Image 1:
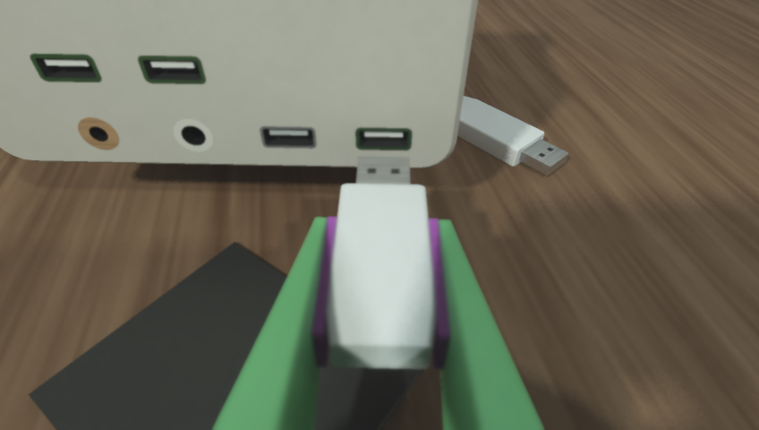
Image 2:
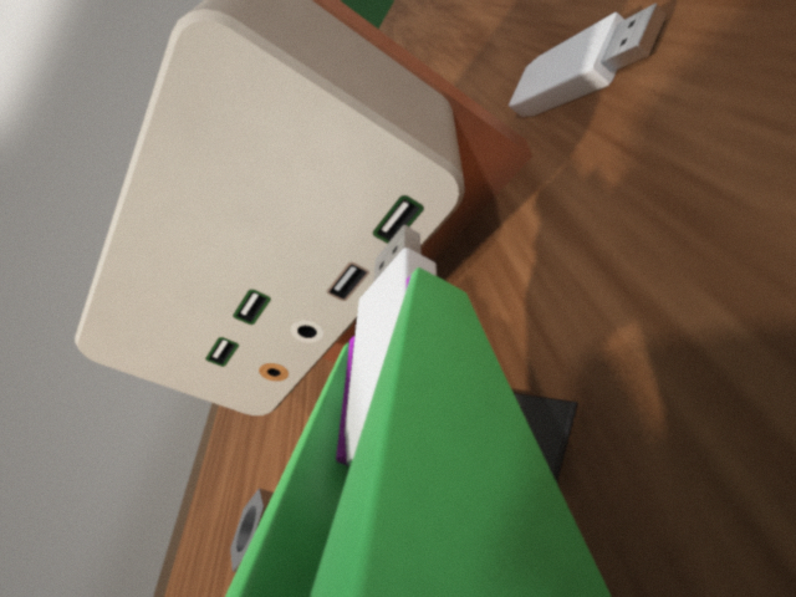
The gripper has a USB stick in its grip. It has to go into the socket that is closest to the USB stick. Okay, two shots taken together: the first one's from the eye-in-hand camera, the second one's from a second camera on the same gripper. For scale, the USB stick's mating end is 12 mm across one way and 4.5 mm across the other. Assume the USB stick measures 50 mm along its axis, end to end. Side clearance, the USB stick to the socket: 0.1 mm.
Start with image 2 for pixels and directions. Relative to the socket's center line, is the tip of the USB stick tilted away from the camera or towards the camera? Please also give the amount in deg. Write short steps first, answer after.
Tip at (397, 246)
20 mm back along its center line: (395, 308)
If it were straight, that would be at (395, 308)
The difference has a component of 0.0 px towards the camera
At about 3.62 px/mm, that's 0.0 / 3.62 = 0.0 mm
Its tail end leans asin(0.0 / 20) = 0° that way
So: 0°
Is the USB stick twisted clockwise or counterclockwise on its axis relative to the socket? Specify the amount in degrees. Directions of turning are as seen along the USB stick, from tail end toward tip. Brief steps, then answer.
Across its tip, its midline runs from (389, 241) to (405, 251)
Matched to the socket, that would run from (389, 241) to (405, 251)
So it's rolled about 0°
So: 0°
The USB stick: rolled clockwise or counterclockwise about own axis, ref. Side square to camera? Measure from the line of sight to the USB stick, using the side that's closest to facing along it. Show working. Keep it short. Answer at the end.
Across its tip, its midline runs from (389, 241) to (405, 251)
Square to the camera, that would run from (387, 246) to (407, 246)
So it's rolled about 33° clockwise
So: Clockwise
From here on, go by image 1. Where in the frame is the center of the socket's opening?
(383, 139)
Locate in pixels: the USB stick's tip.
(383, 163)
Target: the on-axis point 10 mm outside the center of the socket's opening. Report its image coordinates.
(383, 163)
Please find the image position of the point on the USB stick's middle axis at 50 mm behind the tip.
(380, 356)
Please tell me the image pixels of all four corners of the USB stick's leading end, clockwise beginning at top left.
(358, 155), (409, 156), (408, 171), (358, 170)
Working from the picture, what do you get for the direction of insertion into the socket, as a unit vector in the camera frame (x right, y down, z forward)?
[0.02, -0.69, 0.72]
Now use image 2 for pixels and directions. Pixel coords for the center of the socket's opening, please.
(397, 221)
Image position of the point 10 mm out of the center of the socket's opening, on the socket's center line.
(396, 246)
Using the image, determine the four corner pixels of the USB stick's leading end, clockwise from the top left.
(404, 223), (421, 233), (390, 267), (374, 259)
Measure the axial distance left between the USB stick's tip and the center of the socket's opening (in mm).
10.1 mm
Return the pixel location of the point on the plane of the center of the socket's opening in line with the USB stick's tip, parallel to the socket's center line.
(398, 220)
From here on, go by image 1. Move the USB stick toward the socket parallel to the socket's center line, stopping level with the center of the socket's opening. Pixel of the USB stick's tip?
(384, 139)
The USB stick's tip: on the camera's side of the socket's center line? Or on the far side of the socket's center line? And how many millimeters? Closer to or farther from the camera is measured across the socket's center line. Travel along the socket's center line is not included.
Far side, 0.1 mm
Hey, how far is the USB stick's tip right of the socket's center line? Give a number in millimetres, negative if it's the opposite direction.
0.1
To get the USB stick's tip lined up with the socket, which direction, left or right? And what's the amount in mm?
Left, 0.1 mm
